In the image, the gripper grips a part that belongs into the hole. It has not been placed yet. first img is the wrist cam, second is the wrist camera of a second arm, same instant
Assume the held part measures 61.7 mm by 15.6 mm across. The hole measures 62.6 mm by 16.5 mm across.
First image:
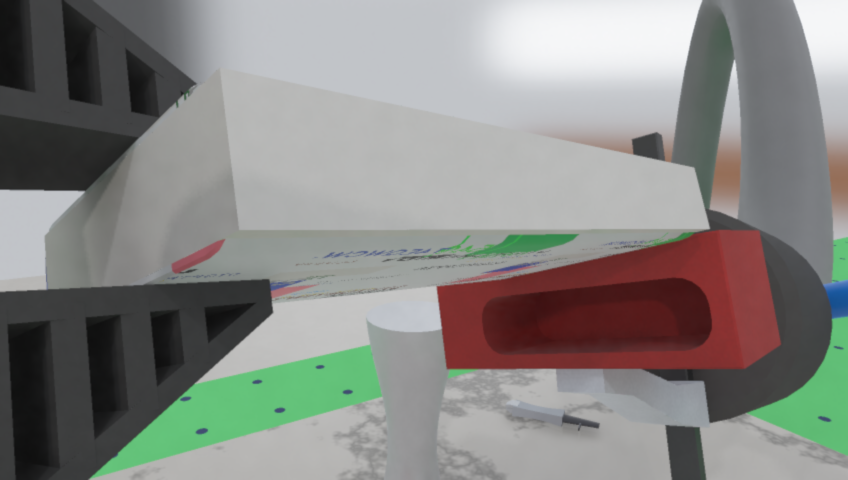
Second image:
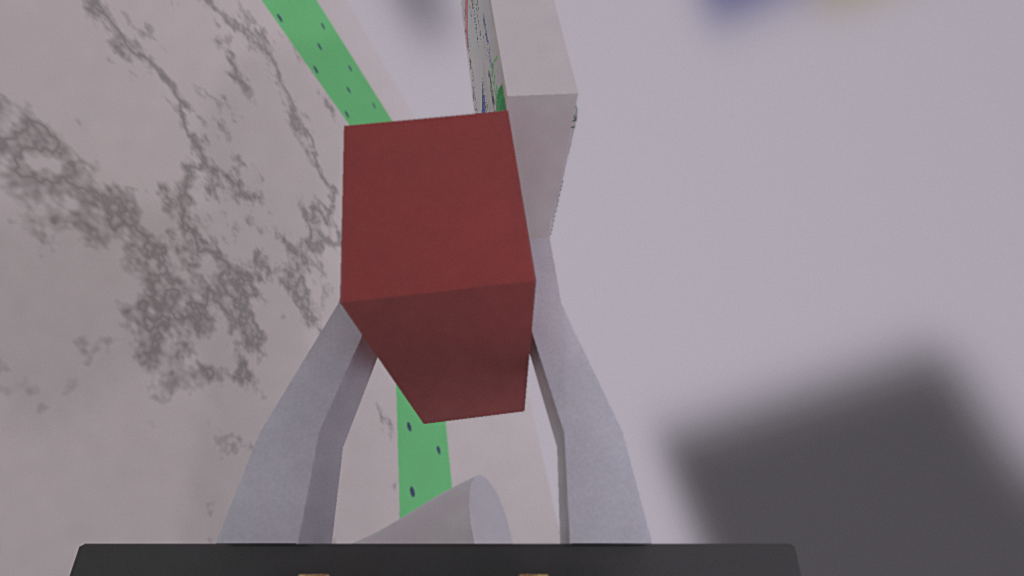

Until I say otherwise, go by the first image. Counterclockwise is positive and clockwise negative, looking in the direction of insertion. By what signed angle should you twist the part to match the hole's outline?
-4°

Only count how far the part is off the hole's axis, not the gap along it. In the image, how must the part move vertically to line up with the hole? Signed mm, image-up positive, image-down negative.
-22.5 mm

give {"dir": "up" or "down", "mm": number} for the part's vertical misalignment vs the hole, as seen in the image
{"dir": "up", "mm": 22.5}

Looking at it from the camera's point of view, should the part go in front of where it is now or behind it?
behind

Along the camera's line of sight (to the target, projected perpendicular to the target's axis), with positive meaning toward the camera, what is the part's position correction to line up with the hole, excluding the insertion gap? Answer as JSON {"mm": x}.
{"mm": -3.9}

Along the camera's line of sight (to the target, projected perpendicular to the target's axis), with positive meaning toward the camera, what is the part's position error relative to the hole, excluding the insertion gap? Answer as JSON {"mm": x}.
{"mm": 3.9}

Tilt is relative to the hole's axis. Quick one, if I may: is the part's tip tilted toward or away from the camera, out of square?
Toward

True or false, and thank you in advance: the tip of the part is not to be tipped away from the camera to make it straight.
False
